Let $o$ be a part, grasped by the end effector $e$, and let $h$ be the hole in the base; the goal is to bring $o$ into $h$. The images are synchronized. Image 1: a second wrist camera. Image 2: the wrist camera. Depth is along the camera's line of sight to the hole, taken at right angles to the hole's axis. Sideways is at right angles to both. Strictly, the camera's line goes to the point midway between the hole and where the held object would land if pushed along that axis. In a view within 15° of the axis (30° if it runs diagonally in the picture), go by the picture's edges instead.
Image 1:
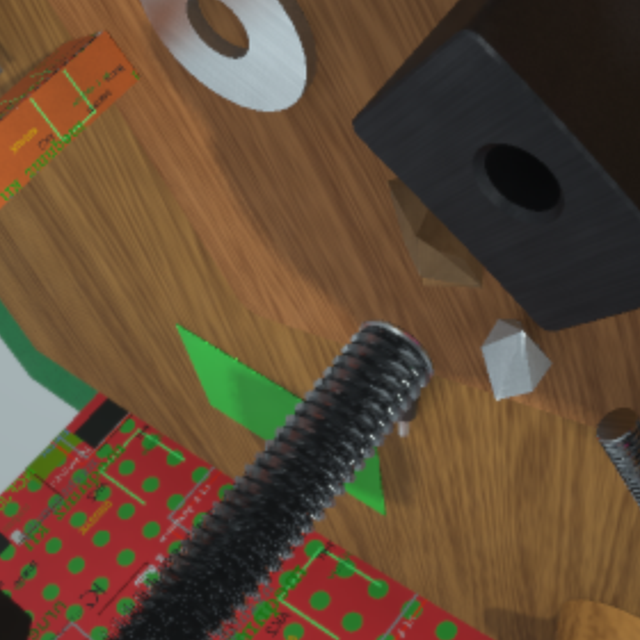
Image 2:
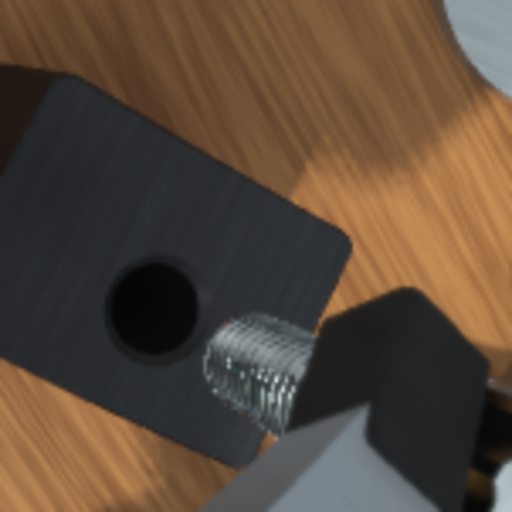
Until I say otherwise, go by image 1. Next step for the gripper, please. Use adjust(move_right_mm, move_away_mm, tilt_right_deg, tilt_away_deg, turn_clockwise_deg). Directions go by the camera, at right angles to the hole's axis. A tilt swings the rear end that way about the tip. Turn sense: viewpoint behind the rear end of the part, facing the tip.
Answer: adjust(-0.3, -0.2, 0, 0, 0)
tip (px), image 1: (399, 348)
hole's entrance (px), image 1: (517, 184)
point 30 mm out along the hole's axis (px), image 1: (409, 331)
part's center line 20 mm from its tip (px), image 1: (308, 463)
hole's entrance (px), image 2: (158, 311)
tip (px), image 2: (249, 360)
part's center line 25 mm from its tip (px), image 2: (345, 413)
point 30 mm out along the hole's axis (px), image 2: (242, 357)
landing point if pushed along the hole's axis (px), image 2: (157, 309)
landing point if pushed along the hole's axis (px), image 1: (518, 186)
